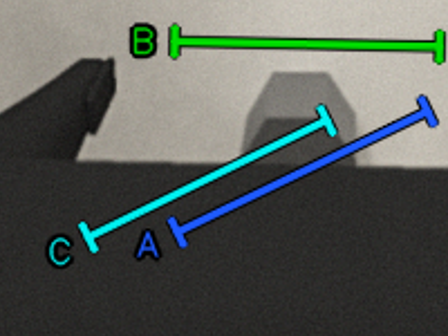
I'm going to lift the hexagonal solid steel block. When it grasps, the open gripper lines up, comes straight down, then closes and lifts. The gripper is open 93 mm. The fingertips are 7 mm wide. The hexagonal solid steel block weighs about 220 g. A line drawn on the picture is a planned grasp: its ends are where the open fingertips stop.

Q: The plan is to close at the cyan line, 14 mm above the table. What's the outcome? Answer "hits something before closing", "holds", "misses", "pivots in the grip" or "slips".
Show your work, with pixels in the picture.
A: Open fingertips: (88, 237) and (326, 120)
Way in: a finger hits the hexagonal solid steel block at (331, 153).
Answer: hits something before closing
